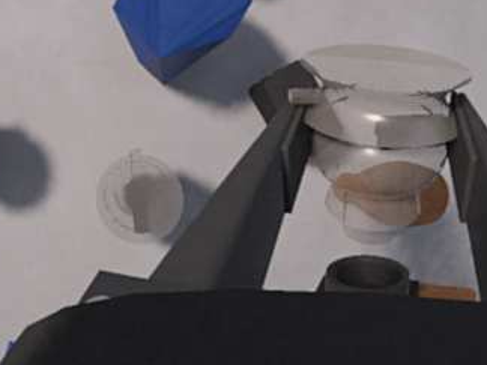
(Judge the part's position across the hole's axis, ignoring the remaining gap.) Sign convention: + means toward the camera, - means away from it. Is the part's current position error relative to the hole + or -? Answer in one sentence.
The error is -.
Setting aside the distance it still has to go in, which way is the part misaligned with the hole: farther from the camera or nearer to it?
Farther
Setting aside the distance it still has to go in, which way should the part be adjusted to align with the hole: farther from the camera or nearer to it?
Nearer
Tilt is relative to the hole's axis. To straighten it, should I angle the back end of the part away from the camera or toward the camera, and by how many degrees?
Away from the camera, 13 degrees
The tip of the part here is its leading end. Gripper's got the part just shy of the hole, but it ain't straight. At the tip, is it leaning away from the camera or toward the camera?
Away
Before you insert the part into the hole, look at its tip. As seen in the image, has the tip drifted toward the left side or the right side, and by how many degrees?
The left side, 3 degrees
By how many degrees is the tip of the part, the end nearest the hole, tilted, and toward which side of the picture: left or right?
3° to the left
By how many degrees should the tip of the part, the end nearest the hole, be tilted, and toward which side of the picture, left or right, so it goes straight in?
3° to the right
